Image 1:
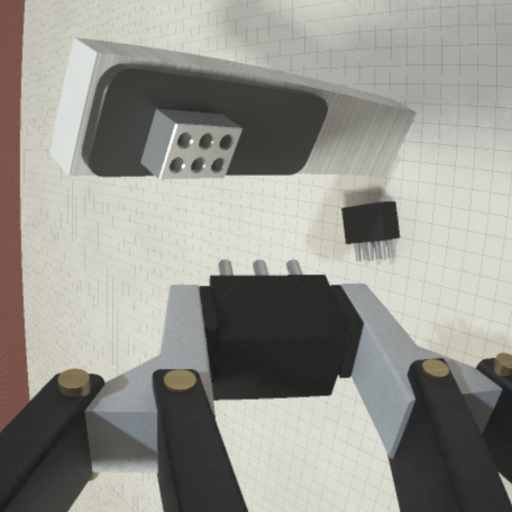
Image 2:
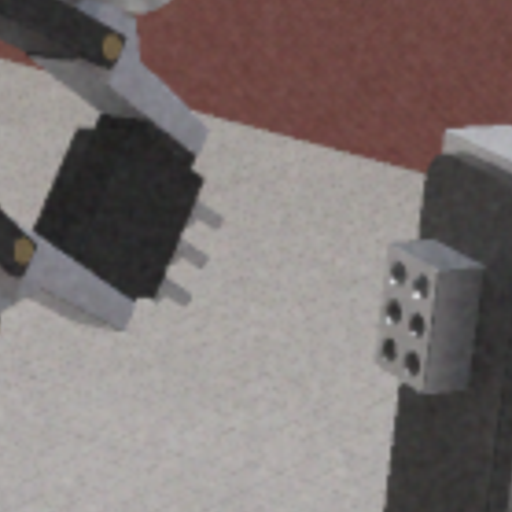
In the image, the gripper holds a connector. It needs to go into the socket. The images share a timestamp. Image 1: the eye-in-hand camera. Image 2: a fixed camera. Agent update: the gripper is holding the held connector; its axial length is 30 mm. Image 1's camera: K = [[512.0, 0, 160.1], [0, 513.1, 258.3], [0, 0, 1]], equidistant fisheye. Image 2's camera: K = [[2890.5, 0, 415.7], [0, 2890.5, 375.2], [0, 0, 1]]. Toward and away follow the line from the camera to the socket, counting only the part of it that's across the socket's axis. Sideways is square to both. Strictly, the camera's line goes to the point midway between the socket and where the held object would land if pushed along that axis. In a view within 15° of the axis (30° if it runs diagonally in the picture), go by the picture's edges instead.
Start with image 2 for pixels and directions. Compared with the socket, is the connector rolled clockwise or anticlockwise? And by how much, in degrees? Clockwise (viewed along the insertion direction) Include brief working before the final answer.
Across its leading end, its midline runs from [170, 303] to [206, 216]
Matched to the socket, that would run from [162, 300] to [214, 219]
So it's rolled about 16° anticlockwise
Final answer: 16° anticlockwise
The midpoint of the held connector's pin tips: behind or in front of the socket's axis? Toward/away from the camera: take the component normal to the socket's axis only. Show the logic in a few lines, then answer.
Image 2: leading end at [188, 259], socket at [404, 318]
Image 1: leading end at [257, 278], socket at [202, 153]
Let g be the gap along the axis, d the offset away from image 2's camera, and s the offset downward in image 2
s ≈ -15.7 mm
In image 2 it looks 39.4 mm out along the axis: 0.82 g + 0.57 d + 0.01 s = 39.4
In image 1 it looks 14.5 mm across the axis (down is positive): 0.65 d - 0.76 s = 14.5
Solving: g = 45.5 mm, d = 4.0 mm
Final answer: Behind
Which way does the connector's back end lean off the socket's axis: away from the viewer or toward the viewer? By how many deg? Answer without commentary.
13° toward
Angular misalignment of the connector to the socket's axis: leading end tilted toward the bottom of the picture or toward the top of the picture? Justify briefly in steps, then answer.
Leading end at [188, 259]
20 mm back along its center line: [115, 212]
If it were straight, that would be at [95, 268]
The difference has a component of 53.9 px toward the top of the picture
At about 5.43 px/mm, that's 53.9 / 5.43 = 9.9 mm
Its back end leans asin(9.9 / 20) = 30° that way, so its leading end points toward the bottom of the picture
Final answer: Down
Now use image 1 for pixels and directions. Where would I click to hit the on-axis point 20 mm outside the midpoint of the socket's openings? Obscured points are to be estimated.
[244, 187]
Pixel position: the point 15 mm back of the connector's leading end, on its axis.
[267, 320]
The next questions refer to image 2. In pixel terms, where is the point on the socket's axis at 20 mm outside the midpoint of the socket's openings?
[320, 328]
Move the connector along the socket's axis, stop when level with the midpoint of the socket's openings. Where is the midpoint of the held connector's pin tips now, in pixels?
[384, 240]
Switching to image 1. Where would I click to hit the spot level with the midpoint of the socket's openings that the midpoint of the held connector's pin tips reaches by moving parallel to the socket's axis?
[158, 182]
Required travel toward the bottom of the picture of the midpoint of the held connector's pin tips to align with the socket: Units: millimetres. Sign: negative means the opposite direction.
-15.0
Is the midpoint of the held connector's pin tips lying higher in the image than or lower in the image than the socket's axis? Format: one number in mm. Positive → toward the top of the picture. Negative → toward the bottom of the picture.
-15.0
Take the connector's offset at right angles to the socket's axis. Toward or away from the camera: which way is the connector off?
Toward the camera
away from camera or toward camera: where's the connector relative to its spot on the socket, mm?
toward camera, 6.1 mm
